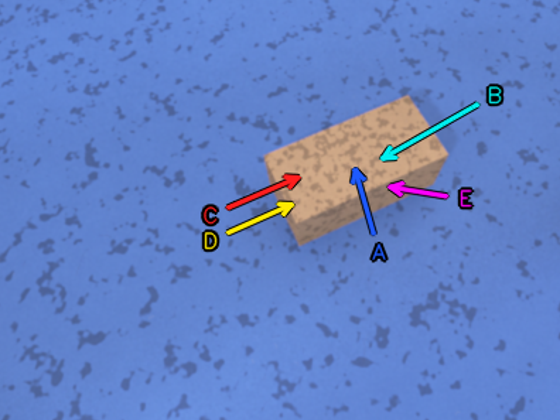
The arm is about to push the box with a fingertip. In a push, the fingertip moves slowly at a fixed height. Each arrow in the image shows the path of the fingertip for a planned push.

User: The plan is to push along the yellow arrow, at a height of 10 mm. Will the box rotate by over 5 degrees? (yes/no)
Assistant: no

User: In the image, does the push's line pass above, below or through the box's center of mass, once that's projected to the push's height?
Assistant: Through it

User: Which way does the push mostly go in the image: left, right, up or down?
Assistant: right

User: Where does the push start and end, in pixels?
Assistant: From [228, 232] to [291, 204]
